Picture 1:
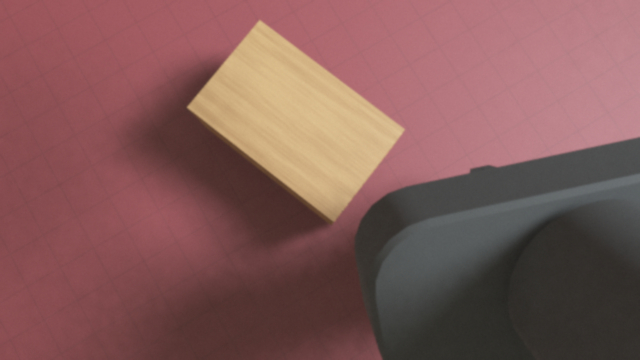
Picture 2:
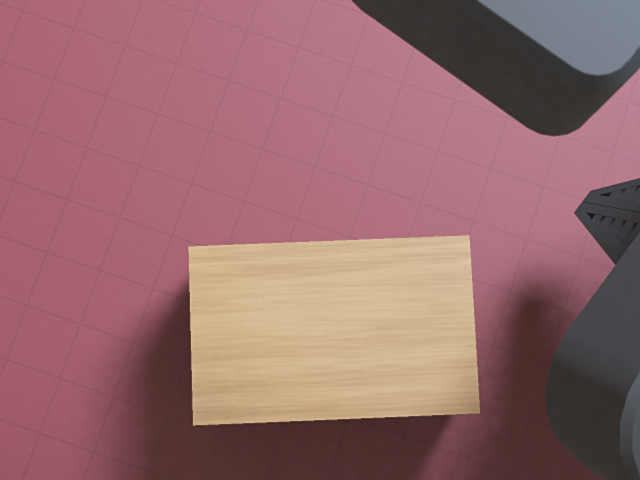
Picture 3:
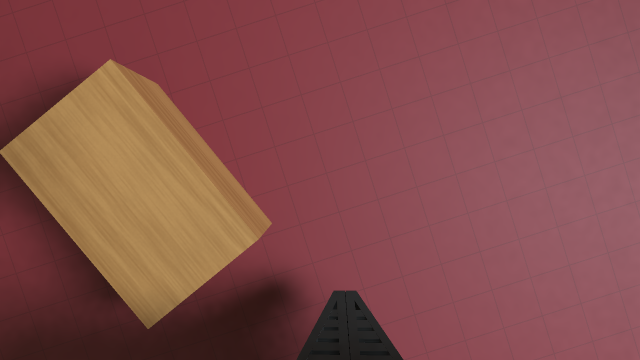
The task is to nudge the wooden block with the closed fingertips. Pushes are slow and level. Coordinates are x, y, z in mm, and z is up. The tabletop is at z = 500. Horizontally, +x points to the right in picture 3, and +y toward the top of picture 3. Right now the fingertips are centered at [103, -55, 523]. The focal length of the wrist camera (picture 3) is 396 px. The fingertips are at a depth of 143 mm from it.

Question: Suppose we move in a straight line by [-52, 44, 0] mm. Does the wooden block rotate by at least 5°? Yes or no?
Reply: Yes

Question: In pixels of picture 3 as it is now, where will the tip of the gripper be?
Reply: [198, 182]
